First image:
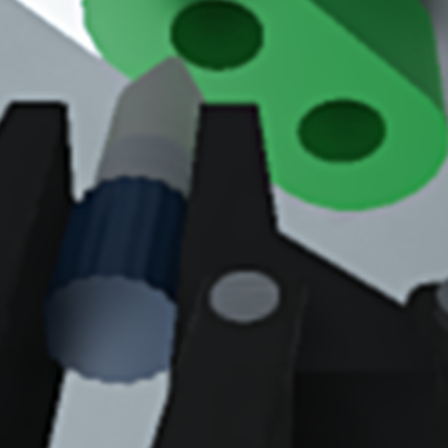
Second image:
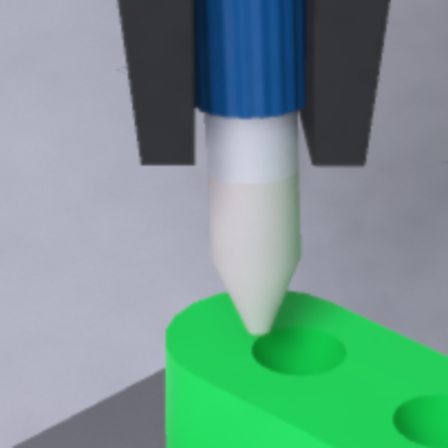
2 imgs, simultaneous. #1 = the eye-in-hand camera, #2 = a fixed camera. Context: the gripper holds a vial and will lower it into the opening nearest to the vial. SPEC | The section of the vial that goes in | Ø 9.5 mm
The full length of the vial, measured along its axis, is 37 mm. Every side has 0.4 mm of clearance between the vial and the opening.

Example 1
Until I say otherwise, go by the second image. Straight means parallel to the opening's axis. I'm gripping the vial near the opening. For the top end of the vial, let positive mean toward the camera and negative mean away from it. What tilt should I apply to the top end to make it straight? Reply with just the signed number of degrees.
7.2
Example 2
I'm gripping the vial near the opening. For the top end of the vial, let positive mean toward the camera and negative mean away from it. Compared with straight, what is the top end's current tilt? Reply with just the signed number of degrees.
-7.2
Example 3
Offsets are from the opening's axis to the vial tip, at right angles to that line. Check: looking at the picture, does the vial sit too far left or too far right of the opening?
Too far left
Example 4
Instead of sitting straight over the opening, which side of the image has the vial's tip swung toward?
Right
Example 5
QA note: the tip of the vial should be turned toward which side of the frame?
Left
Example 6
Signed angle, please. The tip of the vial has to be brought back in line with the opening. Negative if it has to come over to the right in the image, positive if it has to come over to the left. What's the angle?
2.9°
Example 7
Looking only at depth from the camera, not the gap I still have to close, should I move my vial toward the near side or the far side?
Toward the far side.
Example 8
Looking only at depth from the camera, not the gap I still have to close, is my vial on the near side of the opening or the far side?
It's on the near side.
